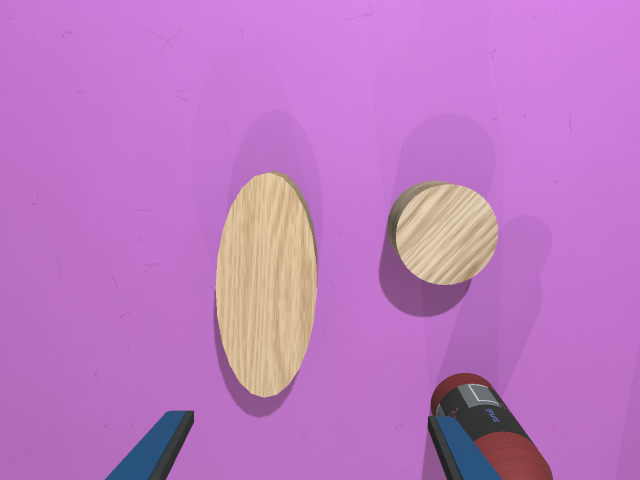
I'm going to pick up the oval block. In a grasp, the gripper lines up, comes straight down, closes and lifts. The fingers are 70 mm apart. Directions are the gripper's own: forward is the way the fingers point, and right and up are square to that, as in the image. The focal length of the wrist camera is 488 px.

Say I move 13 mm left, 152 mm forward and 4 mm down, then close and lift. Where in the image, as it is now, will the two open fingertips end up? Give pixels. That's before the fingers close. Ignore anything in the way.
(238, 289) and (353, 291)

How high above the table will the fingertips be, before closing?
5 mm

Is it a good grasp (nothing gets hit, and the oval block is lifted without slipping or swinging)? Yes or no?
No

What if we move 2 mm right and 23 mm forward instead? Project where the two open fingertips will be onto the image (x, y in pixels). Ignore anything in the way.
(218, 380) and (420, 385)

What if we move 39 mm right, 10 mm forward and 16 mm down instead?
(323, 446) and (538, 451)
